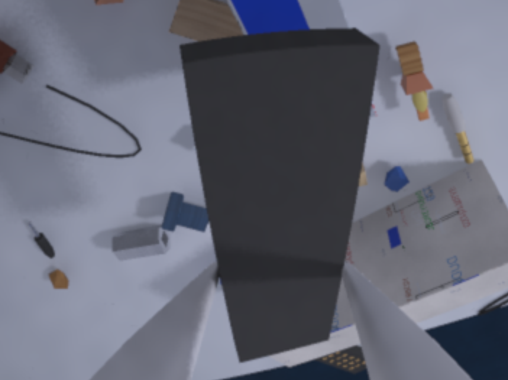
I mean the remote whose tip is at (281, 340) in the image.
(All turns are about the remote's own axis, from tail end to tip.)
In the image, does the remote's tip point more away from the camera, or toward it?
away
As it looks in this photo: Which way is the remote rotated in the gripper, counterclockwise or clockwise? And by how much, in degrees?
counterclockwise, 16 deg
